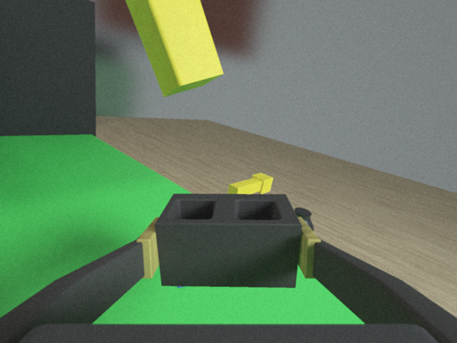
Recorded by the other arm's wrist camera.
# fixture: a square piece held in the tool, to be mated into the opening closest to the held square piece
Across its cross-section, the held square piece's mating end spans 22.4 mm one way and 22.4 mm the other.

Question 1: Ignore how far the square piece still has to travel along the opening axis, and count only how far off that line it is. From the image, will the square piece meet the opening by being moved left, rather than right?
Yes

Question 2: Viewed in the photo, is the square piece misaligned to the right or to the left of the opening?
Right

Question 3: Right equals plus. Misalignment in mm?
3.0 mm

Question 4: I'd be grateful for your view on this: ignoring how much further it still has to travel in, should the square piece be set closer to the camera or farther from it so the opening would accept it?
farther

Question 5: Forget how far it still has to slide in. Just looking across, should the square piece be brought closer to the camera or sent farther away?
farther away

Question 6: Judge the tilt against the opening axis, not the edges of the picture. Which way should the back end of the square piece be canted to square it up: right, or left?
It should be canted right.

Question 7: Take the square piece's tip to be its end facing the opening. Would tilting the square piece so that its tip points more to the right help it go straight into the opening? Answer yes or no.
no

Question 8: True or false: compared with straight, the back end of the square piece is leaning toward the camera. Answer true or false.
false
